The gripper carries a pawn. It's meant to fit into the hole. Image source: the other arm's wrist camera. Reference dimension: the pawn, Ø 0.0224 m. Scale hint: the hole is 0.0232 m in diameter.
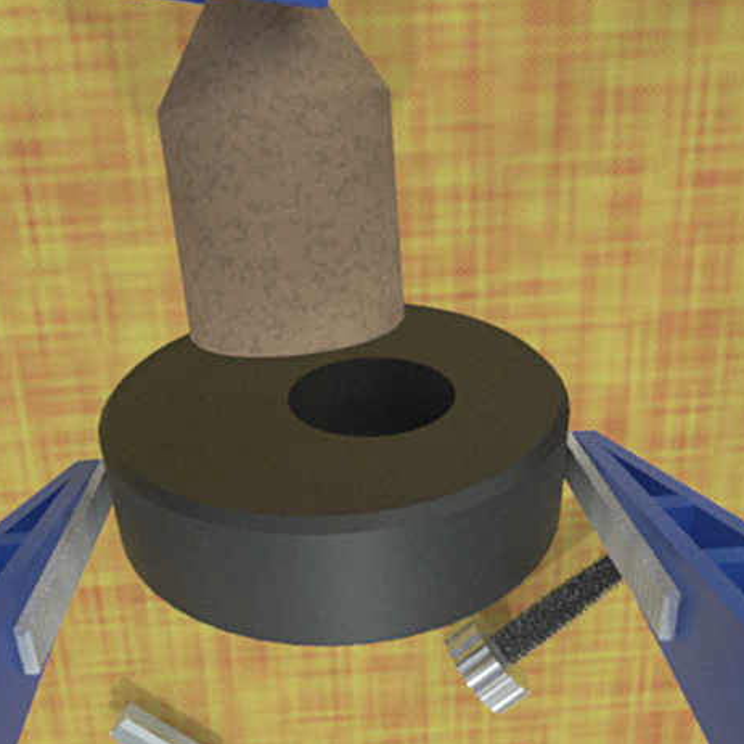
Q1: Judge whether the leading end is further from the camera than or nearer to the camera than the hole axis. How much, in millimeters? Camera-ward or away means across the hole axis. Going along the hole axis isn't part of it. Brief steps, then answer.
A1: Leading end at x=297, y=326, hole at x=370, y=393
Gap along the axis ≈ 18.9 mm
Pushed straight in, it lands at x=310, y=476
Its miss has a component of 79.0 px nearer to the camera
Scale that way ≈ 4.06 px/mm
Offset = 79.0 / 4.06 = 19.5 mm
Answer: nearer, 19.5 mm
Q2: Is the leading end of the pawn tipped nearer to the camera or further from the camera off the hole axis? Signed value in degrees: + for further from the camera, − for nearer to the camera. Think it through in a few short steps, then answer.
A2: If it were straight, the pawn would be seen about 67° from end-on
It's seen about 76° from end-on
Its back end leans 76 - 67 = 9° further from the camera, so its leading end points nearer to the camera
Answer: -9
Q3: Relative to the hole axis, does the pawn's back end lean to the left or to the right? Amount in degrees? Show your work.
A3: Leading end at x=297, y=326
20 mm back along its center line: x=276, y=127
If it were straight, that would be at x=281, y=129
The difference has a component of 6.9 px to the left
At about 10.47 px/mm, that's 6.9 / 10.47 = 0.7 mm
Its back end leans asin(0.7 / 20) = 2° that way, so its leading end points to the right
Answer: left, 2°
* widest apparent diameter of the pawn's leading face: 204 px
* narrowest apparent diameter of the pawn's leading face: 50 px
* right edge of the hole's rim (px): x=454, y=388
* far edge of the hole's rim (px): x=365, y=357
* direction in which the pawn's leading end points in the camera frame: [0.10, 0.95, 0.30]
